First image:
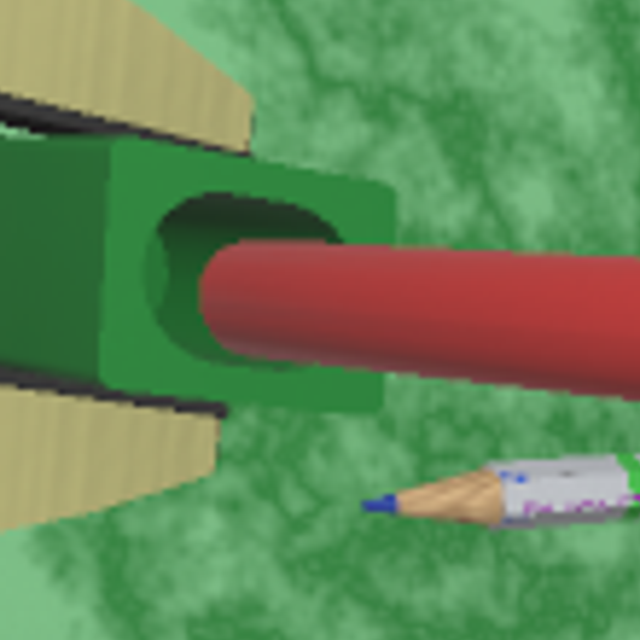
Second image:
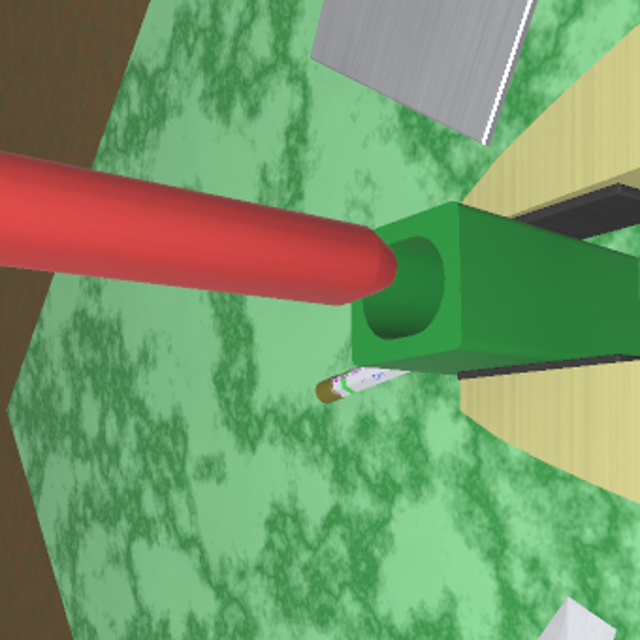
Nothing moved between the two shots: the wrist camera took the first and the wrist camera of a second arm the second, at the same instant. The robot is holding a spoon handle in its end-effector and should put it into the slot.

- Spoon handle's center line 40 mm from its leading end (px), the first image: (574, 323)
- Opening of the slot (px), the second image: (401, 289)
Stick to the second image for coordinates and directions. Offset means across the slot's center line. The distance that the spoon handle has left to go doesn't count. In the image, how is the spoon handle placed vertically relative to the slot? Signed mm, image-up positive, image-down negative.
+2 mm
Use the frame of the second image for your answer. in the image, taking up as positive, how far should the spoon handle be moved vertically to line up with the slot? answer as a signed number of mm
-2 mm
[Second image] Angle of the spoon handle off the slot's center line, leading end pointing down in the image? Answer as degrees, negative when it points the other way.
-2
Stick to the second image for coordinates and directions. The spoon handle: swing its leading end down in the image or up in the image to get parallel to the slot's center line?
Down
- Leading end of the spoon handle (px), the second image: (379, 271)
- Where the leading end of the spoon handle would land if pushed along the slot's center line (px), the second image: (411, 277)
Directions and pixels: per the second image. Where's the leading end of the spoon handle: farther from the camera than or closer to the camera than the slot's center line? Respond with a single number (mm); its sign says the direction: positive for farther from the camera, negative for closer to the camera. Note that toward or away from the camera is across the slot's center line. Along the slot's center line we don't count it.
-2
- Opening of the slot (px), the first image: (253, 283)
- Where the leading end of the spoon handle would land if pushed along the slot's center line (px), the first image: (224, 294)
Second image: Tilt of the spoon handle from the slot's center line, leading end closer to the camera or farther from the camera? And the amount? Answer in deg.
Closer, 2°
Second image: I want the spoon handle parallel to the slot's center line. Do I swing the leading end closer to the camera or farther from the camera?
Farther
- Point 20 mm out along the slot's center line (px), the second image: (251, 261)
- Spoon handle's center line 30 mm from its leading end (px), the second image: (103, 226)
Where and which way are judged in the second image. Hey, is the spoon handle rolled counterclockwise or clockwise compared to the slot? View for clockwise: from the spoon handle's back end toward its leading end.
Counterclockwise
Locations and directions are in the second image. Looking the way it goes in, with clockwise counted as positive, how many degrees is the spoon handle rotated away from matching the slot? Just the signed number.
-8
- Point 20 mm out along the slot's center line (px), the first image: (383, 297)
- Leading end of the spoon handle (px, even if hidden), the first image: (254, 297)
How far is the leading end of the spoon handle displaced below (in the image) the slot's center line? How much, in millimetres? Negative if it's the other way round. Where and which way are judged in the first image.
+1
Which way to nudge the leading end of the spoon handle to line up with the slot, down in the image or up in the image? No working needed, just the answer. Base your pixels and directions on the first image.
Up
